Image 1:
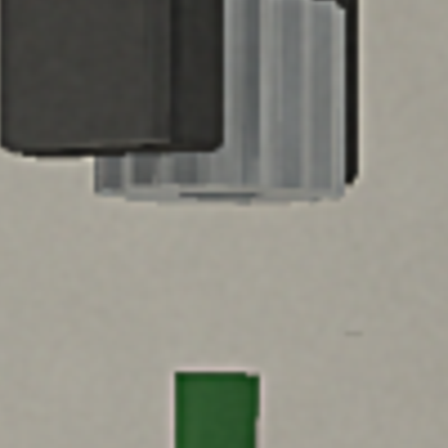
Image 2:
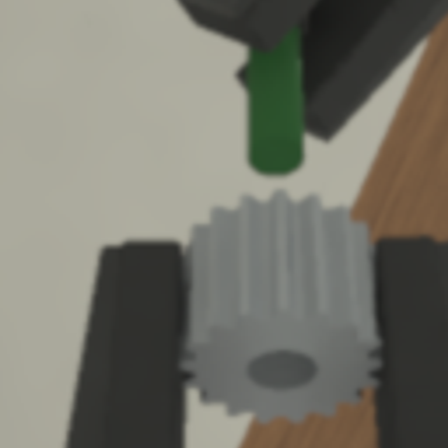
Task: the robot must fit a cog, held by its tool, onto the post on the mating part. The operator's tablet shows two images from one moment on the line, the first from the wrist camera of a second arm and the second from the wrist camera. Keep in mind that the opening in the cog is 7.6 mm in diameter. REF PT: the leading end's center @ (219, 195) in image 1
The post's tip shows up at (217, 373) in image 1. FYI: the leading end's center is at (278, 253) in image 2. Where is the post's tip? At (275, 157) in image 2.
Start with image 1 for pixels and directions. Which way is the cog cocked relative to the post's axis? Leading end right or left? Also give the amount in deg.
0°
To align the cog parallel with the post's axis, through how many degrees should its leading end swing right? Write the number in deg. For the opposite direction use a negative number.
0
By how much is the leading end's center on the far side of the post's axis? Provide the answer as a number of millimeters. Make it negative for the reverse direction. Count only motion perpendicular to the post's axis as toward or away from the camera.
0.0
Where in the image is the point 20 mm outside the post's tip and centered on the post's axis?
(220, 144)
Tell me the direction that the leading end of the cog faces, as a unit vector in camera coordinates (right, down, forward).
[-0.01, 1.00, -0.04]
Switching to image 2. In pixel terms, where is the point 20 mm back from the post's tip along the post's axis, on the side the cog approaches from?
(279, 284)
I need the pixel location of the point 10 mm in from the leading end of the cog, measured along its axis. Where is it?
(280, 323)
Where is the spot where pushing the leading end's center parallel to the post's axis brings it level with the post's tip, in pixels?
(275, 157)
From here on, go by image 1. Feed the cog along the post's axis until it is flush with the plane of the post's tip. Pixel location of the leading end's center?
(217, 373)
